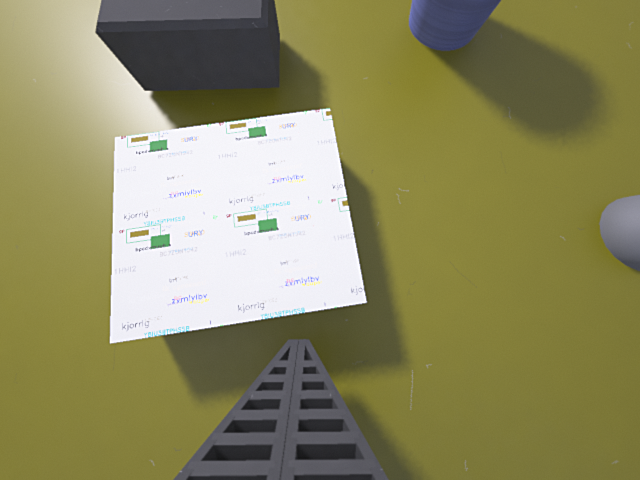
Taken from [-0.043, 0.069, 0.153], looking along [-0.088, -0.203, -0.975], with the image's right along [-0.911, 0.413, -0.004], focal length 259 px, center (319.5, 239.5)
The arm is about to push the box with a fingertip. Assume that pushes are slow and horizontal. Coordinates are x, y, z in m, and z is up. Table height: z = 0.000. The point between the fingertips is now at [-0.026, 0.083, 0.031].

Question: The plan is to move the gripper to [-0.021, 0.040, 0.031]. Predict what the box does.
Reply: It slides along with almost no turn.
